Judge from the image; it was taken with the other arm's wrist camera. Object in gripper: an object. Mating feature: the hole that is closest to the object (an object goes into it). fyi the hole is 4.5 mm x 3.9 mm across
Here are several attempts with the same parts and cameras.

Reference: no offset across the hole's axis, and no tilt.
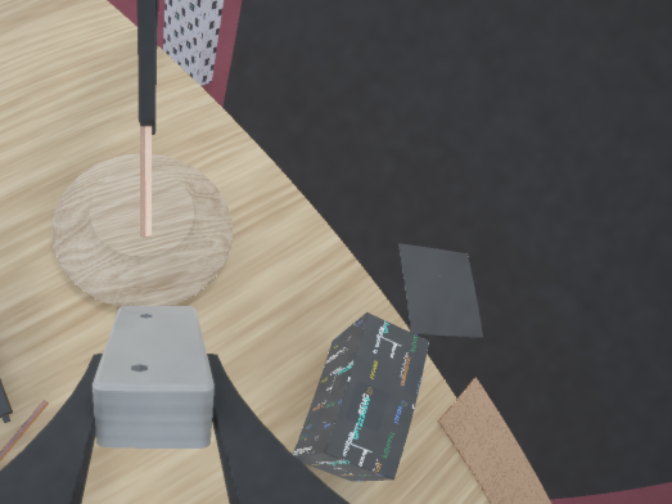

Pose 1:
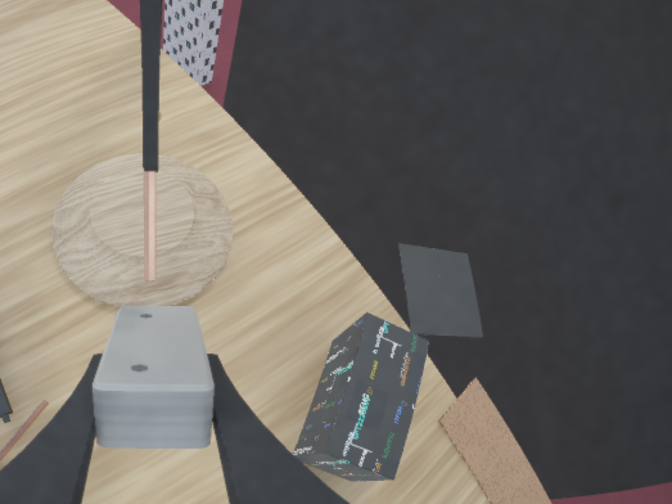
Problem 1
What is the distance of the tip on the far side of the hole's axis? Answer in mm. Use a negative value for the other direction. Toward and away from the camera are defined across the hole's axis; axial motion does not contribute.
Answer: 0
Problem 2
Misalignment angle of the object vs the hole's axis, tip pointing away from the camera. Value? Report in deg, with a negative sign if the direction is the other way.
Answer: 0
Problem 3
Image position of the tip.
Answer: (149, 280)
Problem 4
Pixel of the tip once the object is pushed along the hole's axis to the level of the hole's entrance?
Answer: (150, 316)
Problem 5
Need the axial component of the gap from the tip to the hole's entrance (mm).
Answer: 12 mm

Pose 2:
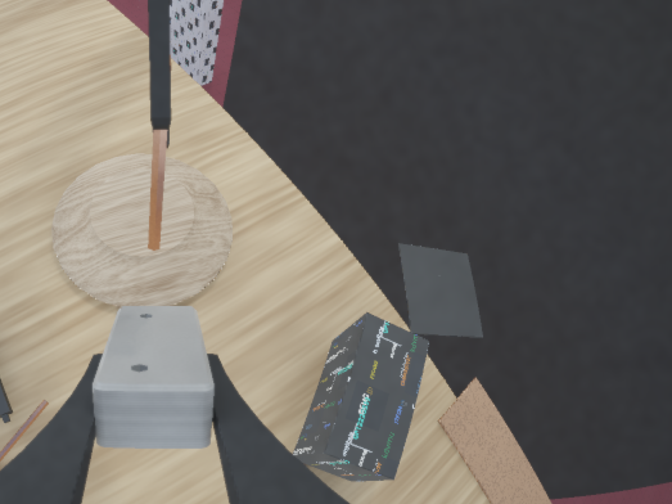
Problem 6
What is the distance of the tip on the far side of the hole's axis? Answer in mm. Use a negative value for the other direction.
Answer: -6
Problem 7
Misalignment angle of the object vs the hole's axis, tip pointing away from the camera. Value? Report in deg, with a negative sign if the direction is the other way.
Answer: 27
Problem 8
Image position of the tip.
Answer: (153, 247)
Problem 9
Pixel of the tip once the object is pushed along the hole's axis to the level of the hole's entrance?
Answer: (153, 321)
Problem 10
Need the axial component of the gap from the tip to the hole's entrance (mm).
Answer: 23 mm

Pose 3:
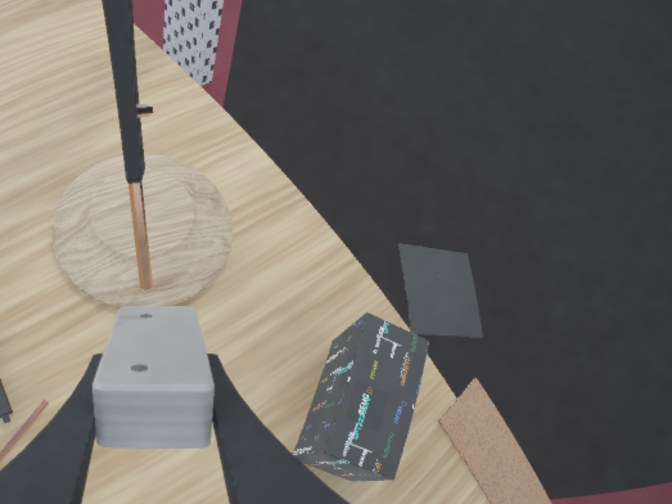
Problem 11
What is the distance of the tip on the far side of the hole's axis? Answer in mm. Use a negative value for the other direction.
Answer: -3
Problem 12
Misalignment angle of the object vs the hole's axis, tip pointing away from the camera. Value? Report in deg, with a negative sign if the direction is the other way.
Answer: 9
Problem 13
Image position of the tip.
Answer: (146, 287)
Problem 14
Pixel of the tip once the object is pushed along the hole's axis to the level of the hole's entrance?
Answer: (146, 318)
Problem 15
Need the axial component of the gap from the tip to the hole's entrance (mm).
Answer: 10 mm

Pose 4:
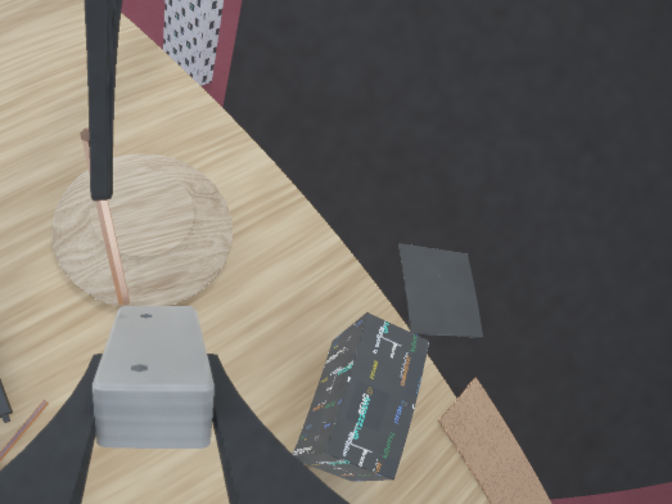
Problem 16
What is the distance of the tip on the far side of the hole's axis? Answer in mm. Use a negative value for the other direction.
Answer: -1
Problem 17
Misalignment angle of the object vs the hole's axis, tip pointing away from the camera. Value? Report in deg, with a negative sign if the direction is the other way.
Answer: 7
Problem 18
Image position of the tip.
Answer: (124, 303)
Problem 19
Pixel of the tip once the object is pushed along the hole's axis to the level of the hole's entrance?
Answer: (124, 317)
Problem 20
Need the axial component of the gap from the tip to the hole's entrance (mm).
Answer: 5 mm

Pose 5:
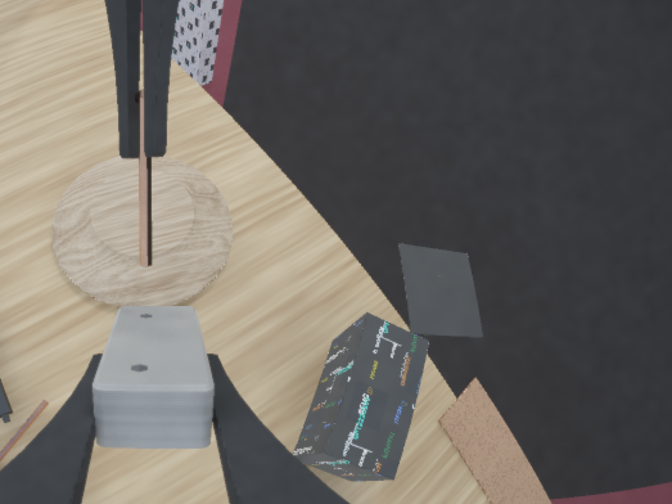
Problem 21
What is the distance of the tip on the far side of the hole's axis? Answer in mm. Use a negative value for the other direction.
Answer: 0
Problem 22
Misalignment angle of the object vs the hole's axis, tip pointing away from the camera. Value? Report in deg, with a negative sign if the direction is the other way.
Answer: 0
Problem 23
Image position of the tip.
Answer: (145, 265)
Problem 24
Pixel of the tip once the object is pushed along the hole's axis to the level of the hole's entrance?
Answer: (146, 315)
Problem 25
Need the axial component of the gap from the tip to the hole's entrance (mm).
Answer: 16 mm

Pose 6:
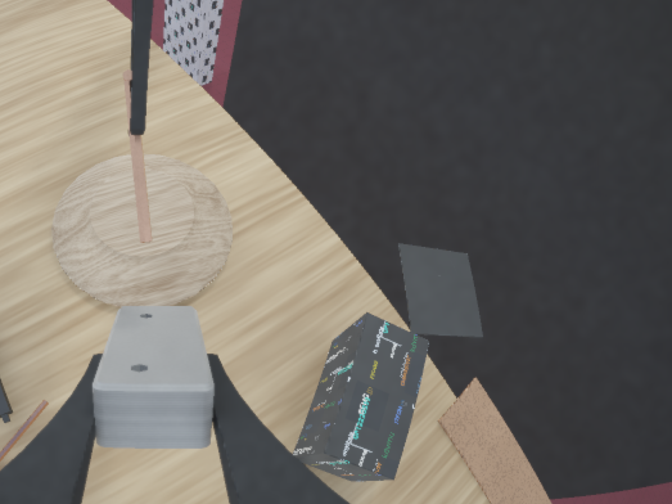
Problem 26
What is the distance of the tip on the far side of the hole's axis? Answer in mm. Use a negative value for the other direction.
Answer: -2
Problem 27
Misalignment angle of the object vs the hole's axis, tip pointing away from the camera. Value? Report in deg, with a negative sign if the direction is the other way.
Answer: -8
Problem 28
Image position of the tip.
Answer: (146, 242)
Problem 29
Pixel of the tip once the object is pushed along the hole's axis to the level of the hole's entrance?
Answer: (146, 317)
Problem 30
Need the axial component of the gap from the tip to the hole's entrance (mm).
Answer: 23 mm

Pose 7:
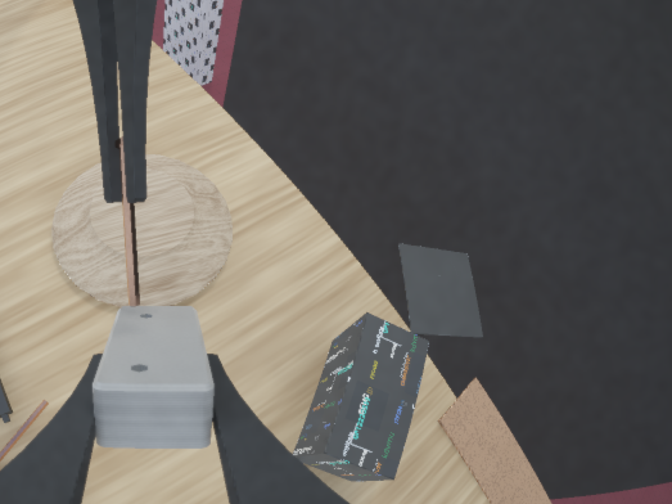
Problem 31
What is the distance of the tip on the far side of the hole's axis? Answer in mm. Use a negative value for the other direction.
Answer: 4
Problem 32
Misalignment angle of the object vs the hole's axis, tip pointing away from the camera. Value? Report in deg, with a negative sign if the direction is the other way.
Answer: -1
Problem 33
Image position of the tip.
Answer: (134, 305)
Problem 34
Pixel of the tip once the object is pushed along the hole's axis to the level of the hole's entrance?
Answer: (134, 312)
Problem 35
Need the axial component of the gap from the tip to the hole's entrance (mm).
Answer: 2 mm
